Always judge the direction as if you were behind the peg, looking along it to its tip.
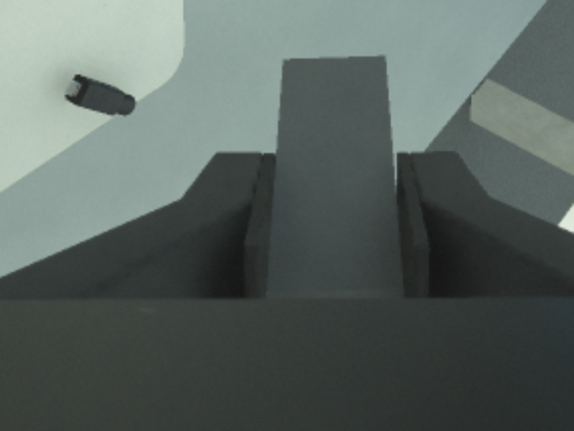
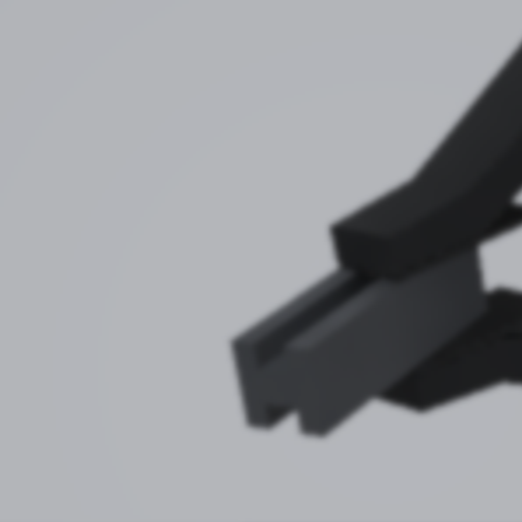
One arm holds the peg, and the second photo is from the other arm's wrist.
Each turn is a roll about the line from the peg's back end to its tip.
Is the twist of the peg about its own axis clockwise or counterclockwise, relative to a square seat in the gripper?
counterclockwise
